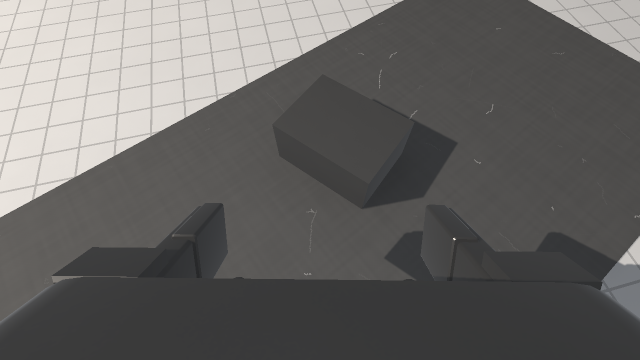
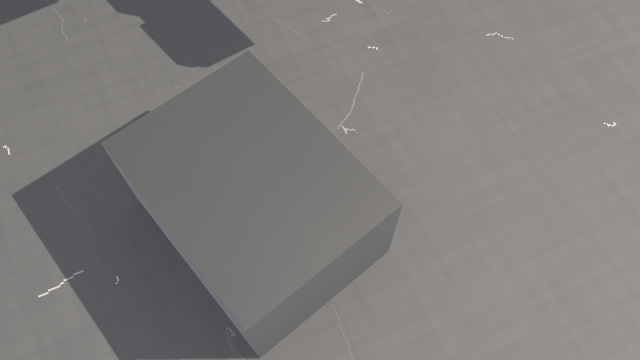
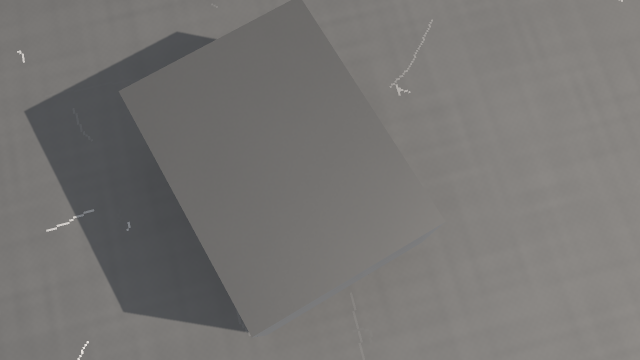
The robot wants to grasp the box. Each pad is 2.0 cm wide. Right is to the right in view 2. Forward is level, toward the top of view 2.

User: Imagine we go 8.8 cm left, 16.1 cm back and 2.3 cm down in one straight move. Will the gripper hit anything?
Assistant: No
